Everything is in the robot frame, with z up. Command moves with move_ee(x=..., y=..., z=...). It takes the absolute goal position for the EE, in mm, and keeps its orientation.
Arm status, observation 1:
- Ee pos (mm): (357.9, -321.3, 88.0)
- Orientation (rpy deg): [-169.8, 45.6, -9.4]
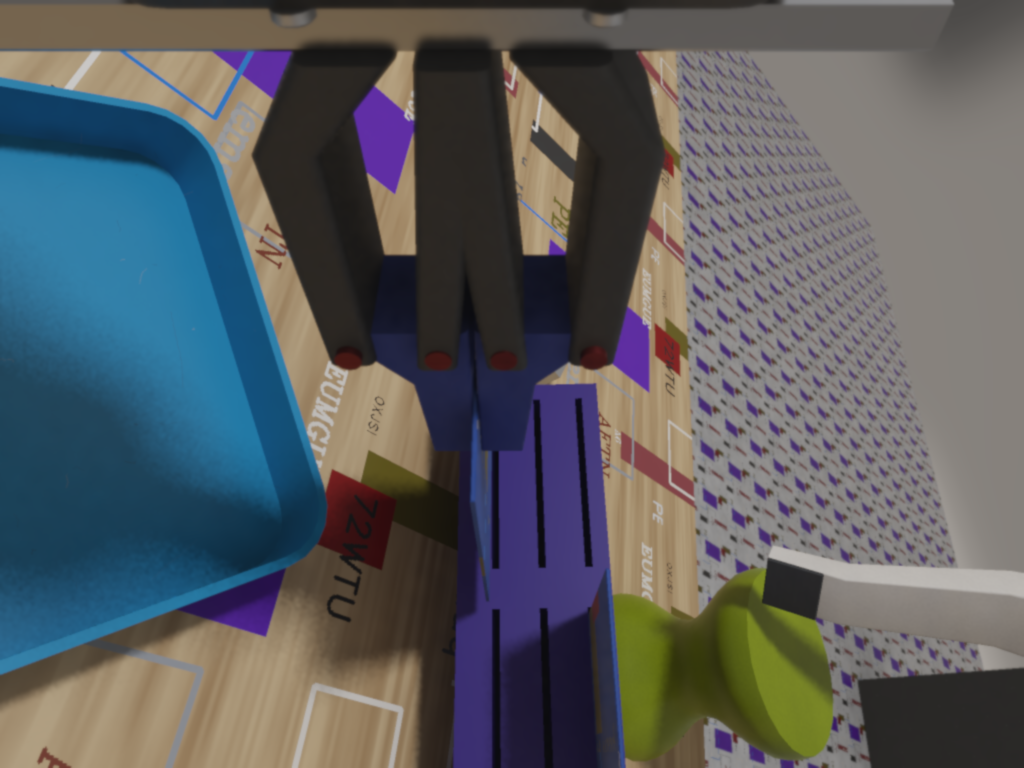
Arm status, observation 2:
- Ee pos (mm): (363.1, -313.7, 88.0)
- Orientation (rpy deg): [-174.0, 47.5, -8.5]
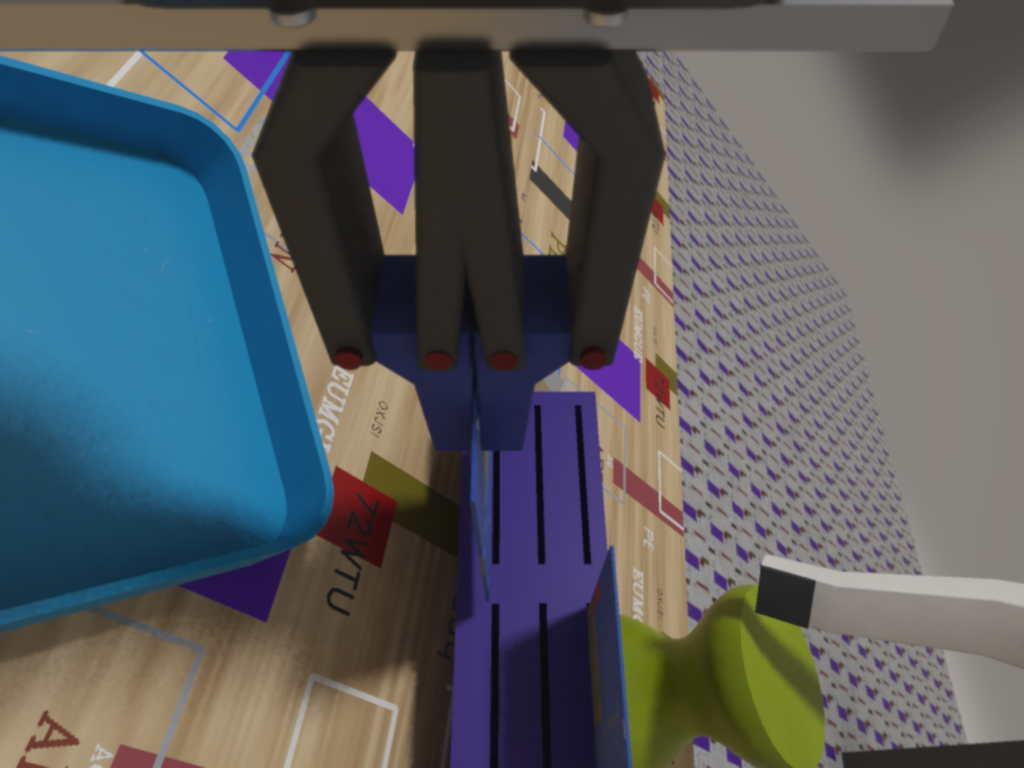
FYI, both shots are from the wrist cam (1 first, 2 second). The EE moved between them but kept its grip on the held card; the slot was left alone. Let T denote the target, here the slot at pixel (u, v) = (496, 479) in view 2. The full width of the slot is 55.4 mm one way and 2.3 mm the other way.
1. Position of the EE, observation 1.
(357.9, -321.3, 88.0)
